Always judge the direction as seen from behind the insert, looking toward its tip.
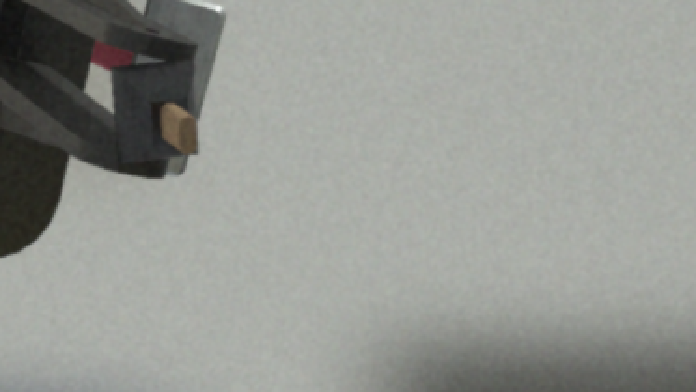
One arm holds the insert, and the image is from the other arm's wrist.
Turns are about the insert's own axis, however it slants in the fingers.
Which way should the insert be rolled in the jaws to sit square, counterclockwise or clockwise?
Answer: Counterclockwise
